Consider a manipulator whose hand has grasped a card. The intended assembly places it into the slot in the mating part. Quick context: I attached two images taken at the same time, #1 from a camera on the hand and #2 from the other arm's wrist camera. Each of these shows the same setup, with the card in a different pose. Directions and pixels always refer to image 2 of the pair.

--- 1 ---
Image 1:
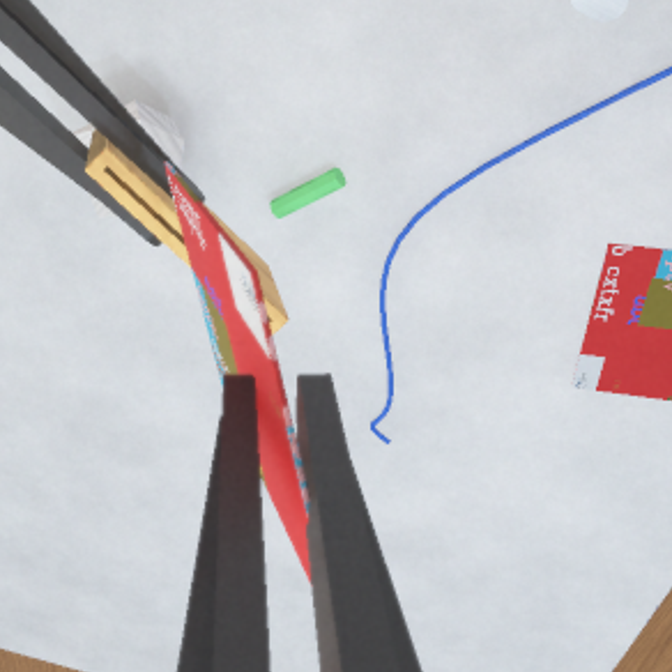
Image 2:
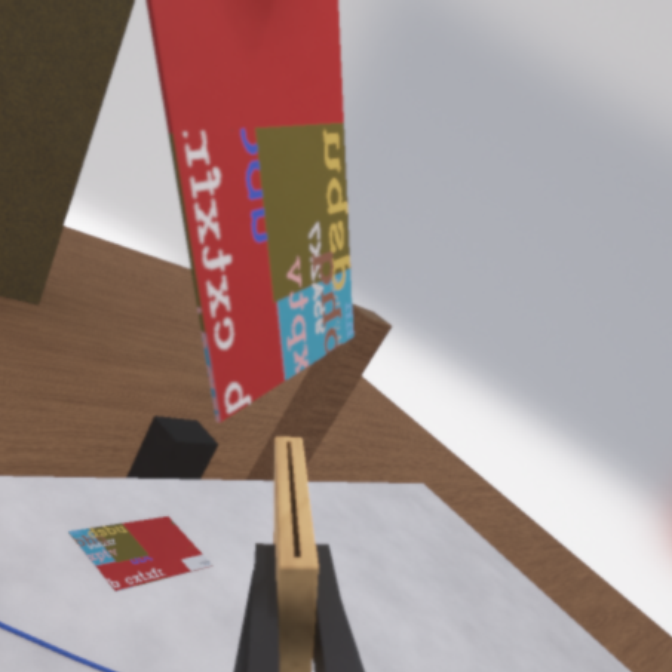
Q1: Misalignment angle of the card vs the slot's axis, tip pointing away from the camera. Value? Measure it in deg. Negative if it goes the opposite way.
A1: 0.0
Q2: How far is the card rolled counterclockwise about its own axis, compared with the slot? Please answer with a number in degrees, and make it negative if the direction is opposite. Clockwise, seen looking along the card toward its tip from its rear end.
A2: -31.7
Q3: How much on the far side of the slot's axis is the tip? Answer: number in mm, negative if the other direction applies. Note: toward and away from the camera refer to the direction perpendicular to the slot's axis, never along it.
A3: -0.1
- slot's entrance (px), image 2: [292, 489]
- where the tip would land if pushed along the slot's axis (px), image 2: [291, 489]
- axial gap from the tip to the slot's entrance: 26.6 mm

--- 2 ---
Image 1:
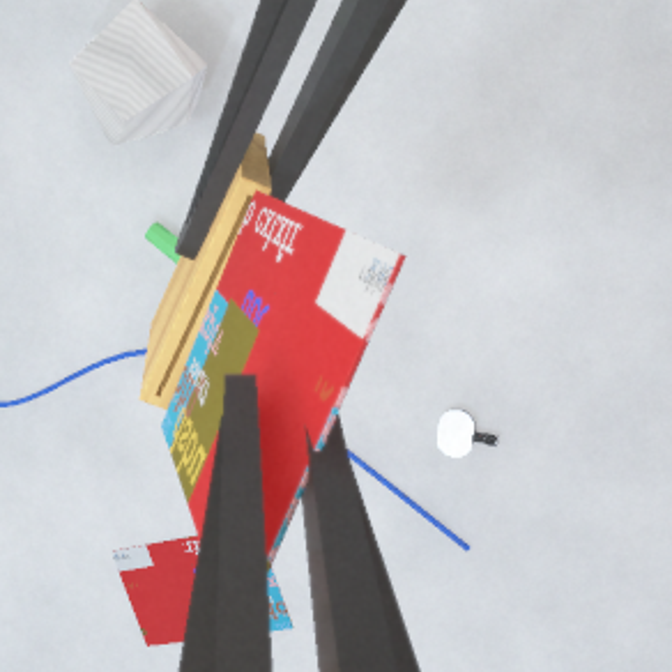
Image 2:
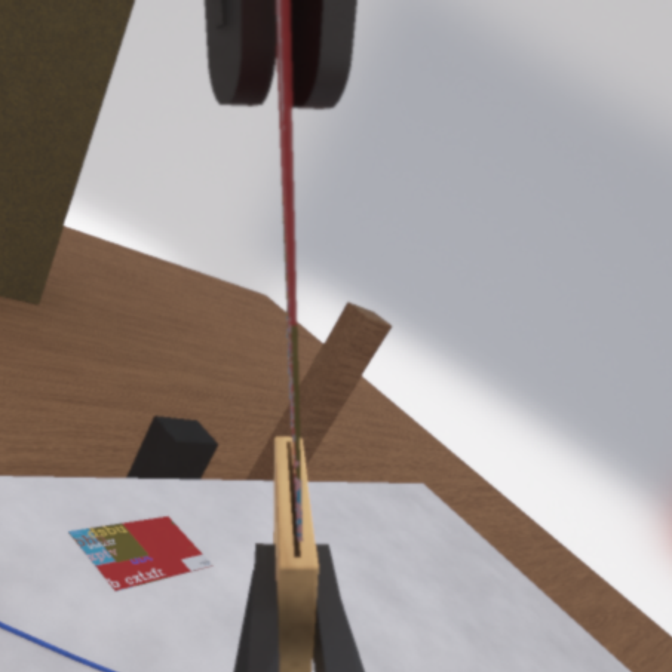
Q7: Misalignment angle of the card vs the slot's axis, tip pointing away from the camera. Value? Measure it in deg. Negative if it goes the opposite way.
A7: 17.0
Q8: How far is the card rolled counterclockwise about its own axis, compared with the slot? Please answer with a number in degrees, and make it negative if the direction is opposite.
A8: -0.1
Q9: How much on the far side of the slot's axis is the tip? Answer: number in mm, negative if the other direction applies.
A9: -4.7
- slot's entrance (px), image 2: [292, 489]
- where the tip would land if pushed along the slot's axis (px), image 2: [292, 499]
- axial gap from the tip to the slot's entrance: 13.5 mm

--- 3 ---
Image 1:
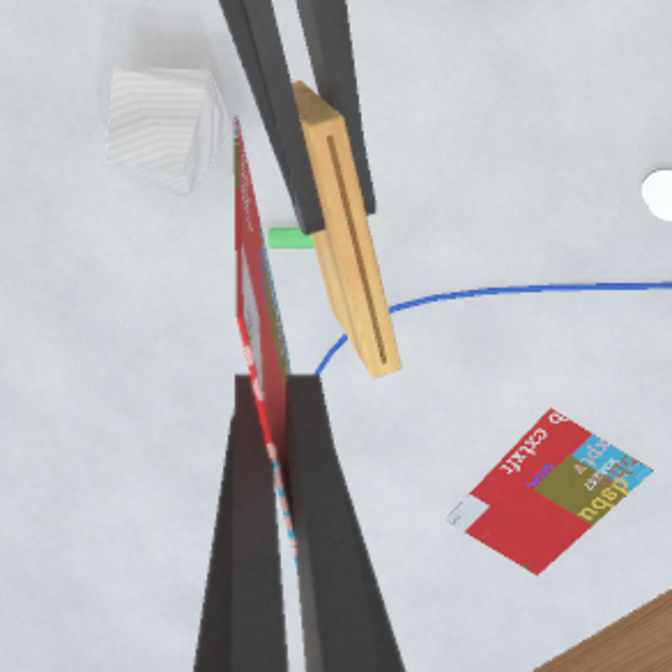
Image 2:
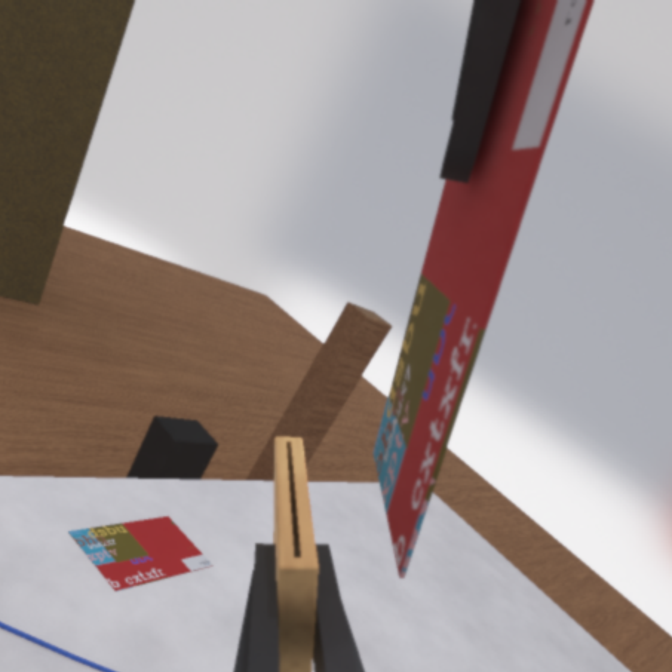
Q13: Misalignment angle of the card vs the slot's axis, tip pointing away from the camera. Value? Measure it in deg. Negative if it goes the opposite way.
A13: -1.8
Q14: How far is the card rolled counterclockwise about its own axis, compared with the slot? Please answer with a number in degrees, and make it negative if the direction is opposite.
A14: -4.0
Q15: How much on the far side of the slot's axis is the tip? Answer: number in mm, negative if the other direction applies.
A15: -8.0
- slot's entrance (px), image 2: [292, 489]
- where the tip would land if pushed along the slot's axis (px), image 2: [384, 513]
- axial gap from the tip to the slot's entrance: 2.1 mm

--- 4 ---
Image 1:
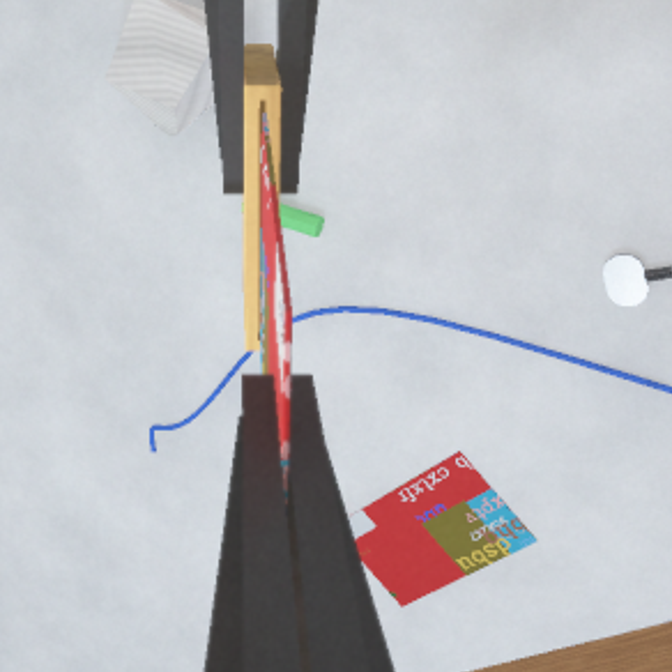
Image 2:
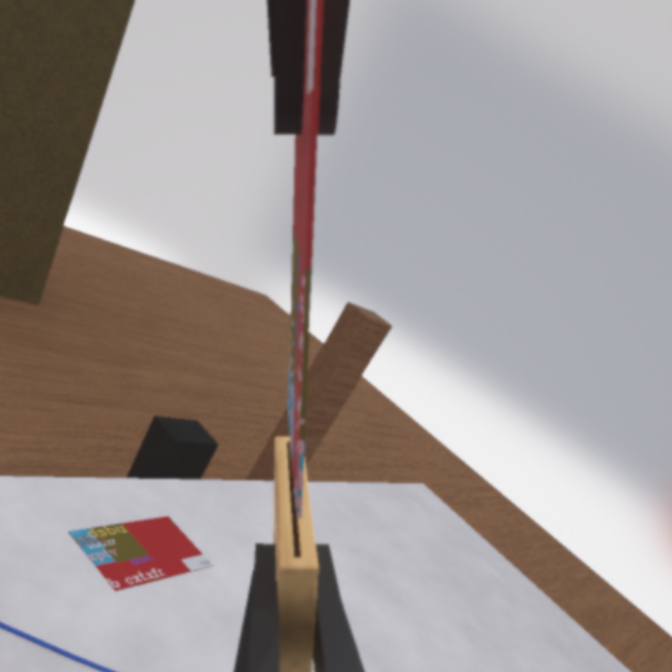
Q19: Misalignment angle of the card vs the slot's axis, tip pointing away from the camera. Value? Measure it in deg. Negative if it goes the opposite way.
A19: 0.0
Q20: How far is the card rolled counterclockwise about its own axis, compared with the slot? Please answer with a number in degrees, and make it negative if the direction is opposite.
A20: 0.0
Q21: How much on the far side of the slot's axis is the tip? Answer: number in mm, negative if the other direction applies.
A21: 0.0
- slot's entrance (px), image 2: [292, 489]
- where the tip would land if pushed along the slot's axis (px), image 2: [292, 489]
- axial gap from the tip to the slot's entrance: 8.2 mm

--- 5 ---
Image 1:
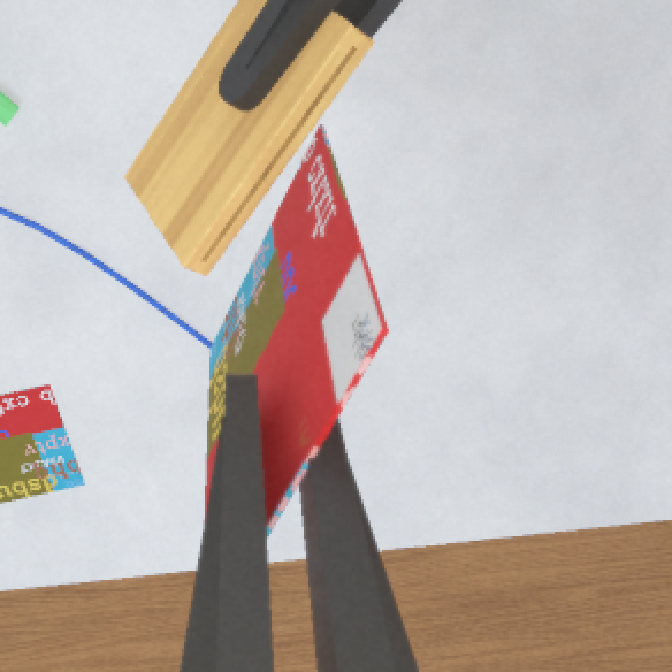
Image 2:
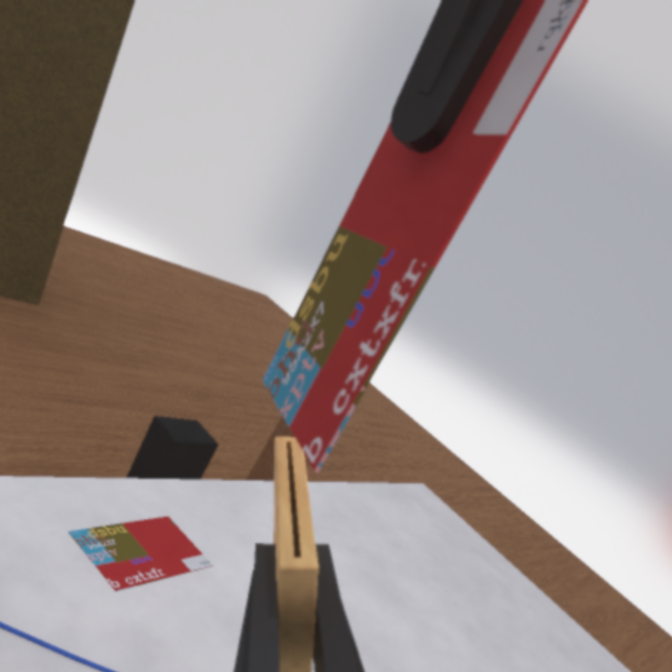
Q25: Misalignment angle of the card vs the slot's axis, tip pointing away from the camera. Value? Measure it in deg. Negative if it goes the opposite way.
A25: -5.3
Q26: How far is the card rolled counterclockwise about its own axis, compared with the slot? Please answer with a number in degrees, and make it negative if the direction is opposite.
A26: 11.6
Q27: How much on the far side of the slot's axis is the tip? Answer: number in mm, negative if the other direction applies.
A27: 13.9
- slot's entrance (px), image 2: [292, 489]
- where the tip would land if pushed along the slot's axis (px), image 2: [284, 462]
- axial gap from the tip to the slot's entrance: 11.1 mm
